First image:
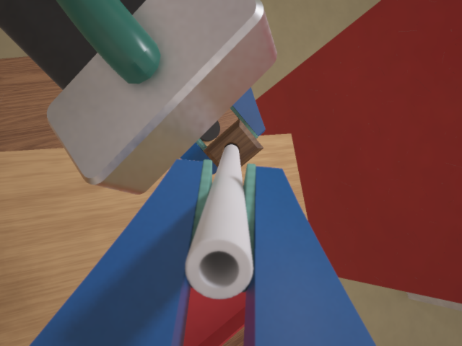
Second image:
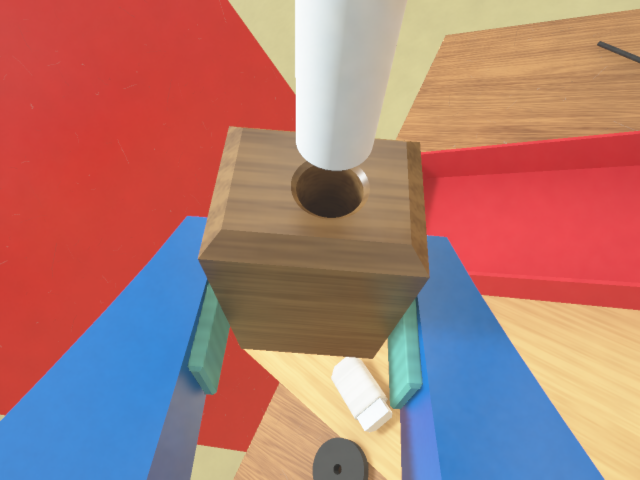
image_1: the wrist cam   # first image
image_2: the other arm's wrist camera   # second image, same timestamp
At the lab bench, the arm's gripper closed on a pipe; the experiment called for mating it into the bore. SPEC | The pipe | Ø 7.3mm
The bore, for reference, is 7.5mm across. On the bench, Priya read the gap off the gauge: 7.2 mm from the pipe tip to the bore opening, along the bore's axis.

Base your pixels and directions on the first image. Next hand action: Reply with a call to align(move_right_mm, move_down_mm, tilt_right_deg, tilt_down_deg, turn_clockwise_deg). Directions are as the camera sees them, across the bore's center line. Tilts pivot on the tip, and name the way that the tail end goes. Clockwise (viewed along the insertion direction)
align(-0.1, 0.1, 0, 0, 0)
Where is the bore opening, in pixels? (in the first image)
(231, 150)
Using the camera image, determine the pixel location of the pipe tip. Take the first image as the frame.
(231, 152)
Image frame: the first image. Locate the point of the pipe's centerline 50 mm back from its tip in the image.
(229, 170)
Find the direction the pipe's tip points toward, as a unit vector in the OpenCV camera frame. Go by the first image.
[0.01, -0.18, 0.98]
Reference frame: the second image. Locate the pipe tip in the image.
(334, 139)
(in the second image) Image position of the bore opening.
(330, 186)
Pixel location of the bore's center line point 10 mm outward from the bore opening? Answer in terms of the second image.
(338, 118)
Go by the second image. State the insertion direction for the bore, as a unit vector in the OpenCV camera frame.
[-0.05, 0.48, 0.87]
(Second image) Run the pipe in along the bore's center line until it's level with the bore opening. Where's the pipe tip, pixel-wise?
(329, 185)
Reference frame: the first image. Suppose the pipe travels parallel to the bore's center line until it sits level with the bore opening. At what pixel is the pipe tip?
(231, 150)
